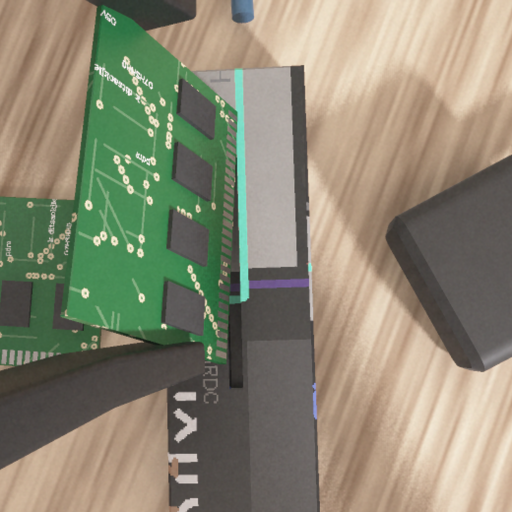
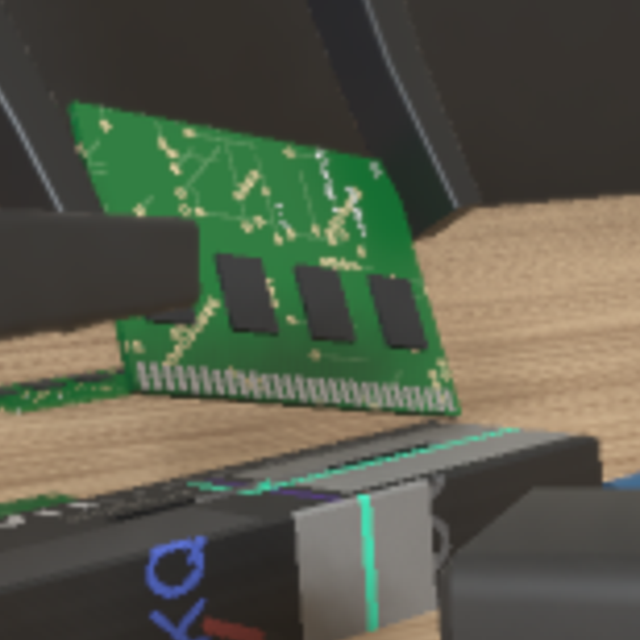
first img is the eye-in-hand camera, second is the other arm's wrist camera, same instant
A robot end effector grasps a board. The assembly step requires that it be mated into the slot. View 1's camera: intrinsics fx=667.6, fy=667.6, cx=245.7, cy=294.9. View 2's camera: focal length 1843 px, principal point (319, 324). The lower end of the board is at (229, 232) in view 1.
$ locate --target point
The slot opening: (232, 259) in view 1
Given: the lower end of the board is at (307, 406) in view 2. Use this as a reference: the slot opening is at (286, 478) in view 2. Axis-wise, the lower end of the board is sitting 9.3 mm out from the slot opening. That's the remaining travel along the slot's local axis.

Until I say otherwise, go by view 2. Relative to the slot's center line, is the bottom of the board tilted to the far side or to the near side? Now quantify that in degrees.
30 deg to the near side
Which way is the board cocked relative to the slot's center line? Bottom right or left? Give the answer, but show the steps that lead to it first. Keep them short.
Bottom at (307, 406)
30 mm back along its center line: (259, 215)
If it were straight, that would be at (292, 185)
The difference has a component of 35.4 px left
At about 7.22 px/mm, that's 35.4 / 7.22 = 4.9 mm
Its rear end leans asin(4.9 / 30) = 9° that way, so its bottom points right
Final answer: right
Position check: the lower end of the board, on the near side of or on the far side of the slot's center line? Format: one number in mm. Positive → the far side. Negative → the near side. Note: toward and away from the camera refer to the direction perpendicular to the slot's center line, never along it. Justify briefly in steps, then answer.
Bottom at (307, 406), slot at (286, 478)
Gap along the axis ≈ 9.3 mm
Pushed straight in, it lands at (312, 473)
Its miss has a component of 4.0 px to the far side
Scale that way ≈ 1.37 px/mm
Offset = 4.0 / 1.37 = 2.9 mm
Final answer: 2.9
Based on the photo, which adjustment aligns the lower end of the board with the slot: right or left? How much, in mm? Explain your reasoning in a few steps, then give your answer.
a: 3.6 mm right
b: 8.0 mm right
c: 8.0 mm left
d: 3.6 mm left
Bottom at (307, 406), slot at (286, 478)
Gap along the axis ≈ 9.3 mm
Pushed straight in, it lands at (312, 473)
Its miss has a component of 26.5 px right
Scale that way ≈ 7.36 px/mm
Offset = 26.5 / 7.36 = 3.6 mm
Final answer: d
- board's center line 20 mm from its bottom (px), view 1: (172, 197)
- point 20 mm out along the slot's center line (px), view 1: (225, 245)
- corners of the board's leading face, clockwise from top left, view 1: (232, 117), (238, 115), (227, 360), (220, 360)
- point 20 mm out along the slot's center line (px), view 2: (275, 332)
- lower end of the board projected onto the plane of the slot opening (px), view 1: (233, 238)
